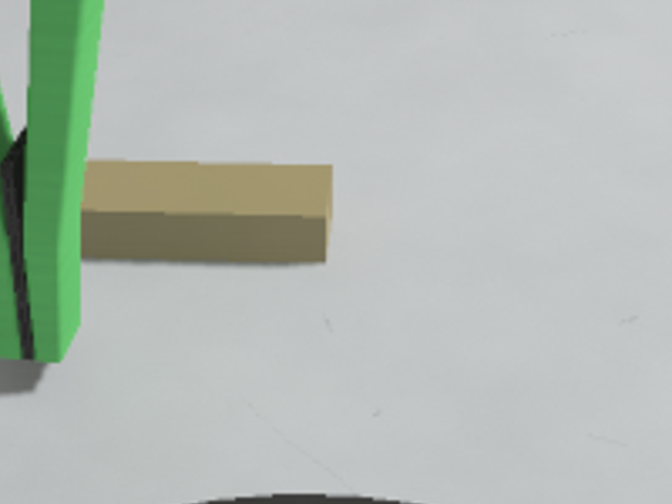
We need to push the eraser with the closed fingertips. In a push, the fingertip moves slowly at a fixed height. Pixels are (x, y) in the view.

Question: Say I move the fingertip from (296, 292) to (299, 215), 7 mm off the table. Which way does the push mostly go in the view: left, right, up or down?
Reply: up

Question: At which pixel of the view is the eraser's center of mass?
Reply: (204, 210)

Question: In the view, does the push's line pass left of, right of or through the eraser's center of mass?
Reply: Right of it

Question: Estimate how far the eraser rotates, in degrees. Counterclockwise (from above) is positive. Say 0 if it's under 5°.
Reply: 26
